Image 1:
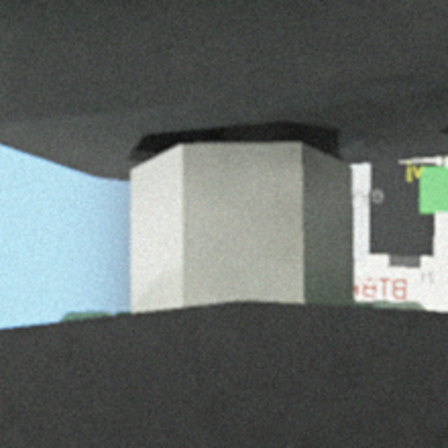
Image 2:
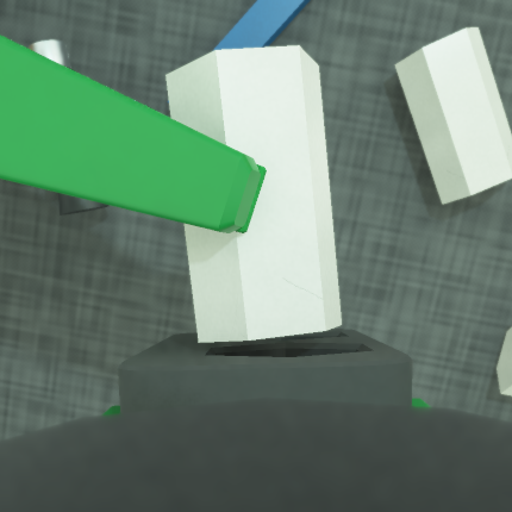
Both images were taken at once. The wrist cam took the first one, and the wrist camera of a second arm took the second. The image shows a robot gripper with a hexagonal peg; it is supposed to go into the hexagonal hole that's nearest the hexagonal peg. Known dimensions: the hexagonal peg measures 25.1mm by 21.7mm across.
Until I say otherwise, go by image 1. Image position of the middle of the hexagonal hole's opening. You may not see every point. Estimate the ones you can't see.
(251, 148)
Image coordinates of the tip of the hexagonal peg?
(242, 168)
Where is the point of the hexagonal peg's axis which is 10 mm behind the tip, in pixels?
(242, 255)
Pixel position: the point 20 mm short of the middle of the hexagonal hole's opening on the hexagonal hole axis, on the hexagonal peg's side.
(256, 321)
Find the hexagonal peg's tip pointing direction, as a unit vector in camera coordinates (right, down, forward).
[-0.01, -0.99, 0.11]
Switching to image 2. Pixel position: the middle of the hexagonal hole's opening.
(287, 349)
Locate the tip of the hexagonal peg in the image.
(271, 333)
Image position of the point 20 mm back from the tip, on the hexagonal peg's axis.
(258, 212)
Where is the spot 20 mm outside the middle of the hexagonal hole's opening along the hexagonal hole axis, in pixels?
(285, 228)
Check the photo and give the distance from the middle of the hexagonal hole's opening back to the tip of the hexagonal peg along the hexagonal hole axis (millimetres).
2.7
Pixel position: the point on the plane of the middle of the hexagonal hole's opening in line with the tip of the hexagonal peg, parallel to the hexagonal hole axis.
(271, 349)
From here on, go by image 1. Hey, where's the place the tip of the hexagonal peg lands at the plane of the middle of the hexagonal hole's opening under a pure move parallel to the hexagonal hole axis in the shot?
(241, 144)
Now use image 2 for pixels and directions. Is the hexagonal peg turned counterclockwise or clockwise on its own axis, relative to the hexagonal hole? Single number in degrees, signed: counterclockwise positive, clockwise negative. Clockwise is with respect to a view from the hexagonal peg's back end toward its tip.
-17
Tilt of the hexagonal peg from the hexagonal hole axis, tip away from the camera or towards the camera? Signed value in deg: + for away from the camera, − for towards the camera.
0
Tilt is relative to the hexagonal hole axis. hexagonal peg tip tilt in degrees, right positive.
5
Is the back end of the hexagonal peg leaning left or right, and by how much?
Left, 5°
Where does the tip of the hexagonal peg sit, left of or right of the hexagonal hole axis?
left
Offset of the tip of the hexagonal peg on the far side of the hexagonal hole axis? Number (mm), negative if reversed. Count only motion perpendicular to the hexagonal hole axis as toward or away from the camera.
-0.4
